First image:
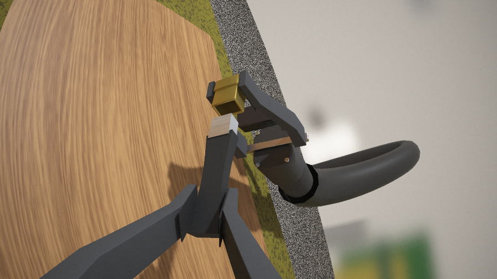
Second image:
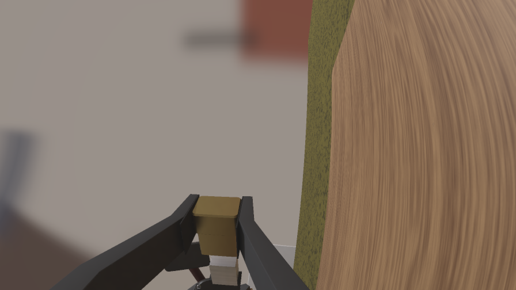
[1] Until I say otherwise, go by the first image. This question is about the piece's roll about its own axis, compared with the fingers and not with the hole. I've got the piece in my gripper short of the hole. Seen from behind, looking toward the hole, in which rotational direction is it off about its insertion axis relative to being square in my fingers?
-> Counter-clockwise

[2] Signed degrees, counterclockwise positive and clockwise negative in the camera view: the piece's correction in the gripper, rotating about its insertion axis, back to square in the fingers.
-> -25°

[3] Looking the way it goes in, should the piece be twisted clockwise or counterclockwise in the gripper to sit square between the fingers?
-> It should be twisted clockwise in the gripper.
